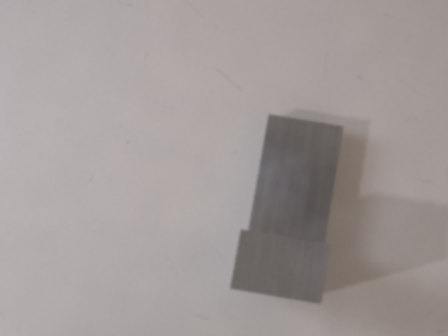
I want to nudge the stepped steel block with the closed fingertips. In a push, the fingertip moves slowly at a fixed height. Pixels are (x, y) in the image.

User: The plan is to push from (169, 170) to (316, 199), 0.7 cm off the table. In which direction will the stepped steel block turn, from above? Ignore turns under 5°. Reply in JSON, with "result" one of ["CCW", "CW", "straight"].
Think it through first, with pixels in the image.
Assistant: In the image, it goes mostly right.
The center of mass is at (287, 232).
The push's line passes above the center of mass.
Pushing right, above the center of mass, turns it clockwise.
Answer: {"result": "CW"}
